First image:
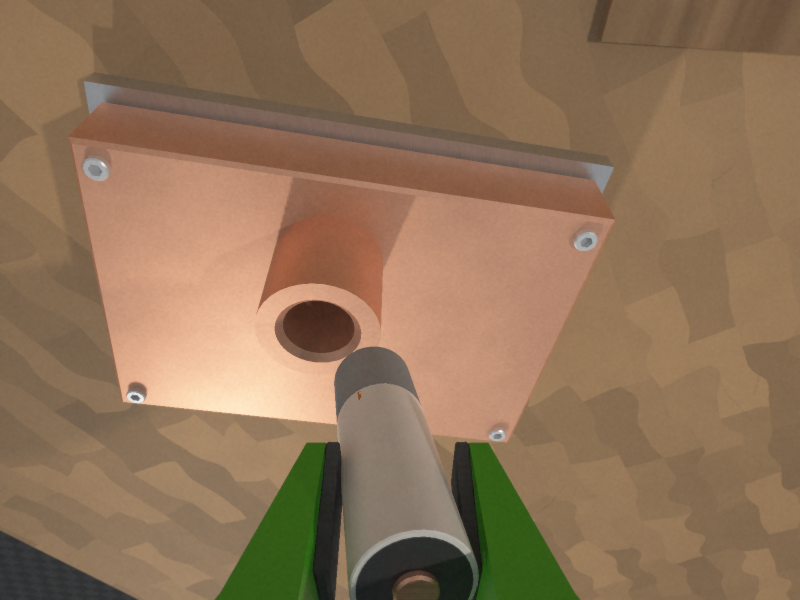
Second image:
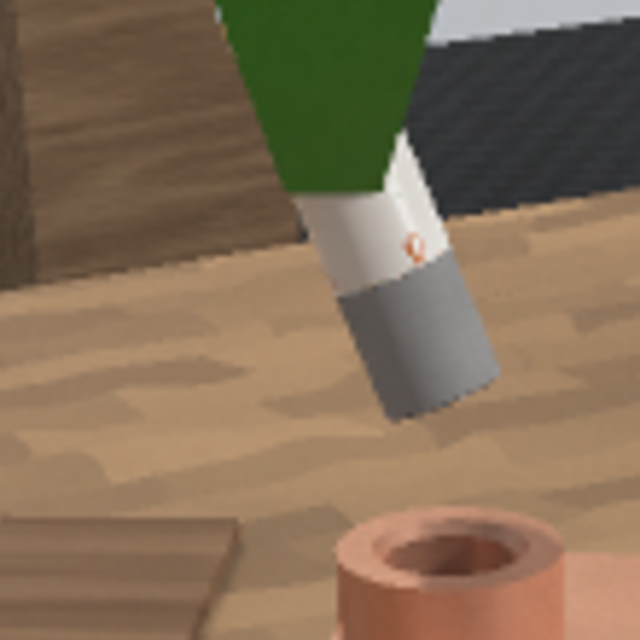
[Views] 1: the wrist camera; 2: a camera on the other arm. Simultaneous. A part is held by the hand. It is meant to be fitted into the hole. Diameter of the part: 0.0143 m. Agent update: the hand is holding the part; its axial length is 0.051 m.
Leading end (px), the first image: (372, 380)
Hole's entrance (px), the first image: (318, 332)
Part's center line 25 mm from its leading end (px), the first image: (387, 455)
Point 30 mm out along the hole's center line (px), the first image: (299, 455)
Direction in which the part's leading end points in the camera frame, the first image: [-0.13, -0.31, 0.94]
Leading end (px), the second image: (444, 397)
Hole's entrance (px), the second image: (450, 547)
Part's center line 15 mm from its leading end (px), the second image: (394, 275)
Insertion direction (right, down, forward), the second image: [0.02, 0.89, 0.45]
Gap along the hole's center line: 13.8 mm
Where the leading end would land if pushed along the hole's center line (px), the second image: (447, 510)
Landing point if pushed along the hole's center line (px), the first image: (374, 330)
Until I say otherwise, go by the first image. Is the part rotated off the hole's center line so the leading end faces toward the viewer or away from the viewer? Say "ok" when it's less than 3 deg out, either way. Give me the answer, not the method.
Away
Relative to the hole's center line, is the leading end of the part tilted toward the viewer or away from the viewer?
Away
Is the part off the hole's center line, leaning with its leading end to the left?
Yes
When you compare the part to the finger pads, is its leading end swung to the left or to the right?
Left
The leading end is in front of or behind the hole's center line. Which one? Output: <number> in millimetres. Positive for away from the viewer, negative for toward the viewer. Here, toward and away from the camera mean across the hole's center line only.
-2.1
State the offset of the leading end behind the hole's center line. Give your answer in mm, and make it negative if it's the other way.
-2.1
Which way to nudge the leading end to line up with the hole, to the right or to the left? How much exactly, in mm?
11.5 mm left
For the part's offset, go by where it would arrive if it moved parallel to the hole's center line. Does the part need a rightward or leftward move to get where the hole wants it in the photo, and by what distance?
Leftward, 11.5 mm
